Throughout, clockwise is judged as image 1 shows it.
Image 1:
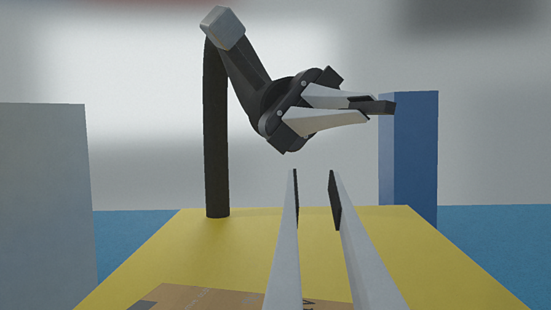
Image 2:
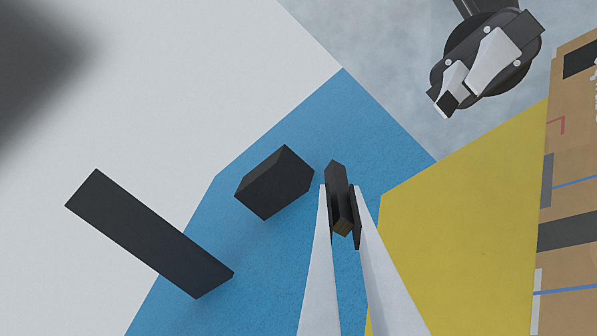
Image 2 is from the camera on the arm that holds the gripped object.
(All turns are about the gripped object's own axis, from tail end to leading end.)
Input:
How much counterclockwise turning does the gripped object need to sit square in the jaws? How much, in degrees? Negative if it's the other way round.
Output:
-29
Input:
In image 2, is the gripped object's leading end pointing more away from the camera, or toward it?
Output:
away
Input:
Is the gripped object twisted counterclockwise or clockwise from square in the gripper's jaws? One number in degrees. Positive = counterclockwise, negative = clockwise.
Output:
+29
